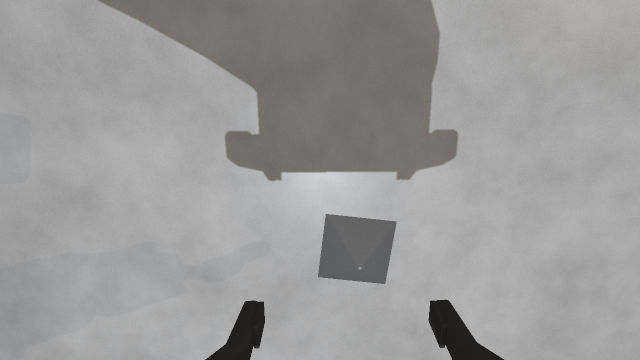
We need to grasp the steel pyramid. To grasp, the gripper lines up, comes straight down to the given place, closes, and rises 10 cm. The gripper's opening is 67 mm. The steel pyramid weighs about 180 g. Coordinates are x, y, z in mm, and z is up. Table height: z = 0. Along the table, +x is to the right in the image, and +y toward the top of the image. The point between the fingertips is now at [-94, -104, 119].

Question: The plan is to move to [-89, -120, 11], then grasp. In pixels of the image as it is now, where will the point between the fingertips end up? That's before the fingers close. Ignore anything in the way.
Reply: [344, 235]

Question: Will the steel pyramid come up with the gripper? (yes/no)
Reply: no

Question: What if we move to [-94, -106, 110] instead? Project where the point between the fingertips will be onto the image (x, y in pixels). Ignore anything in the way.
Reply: [345, 302]

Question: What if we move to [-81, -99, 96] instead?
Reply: [372, 271]

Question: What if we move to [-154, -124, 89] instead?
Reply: [220, 308]
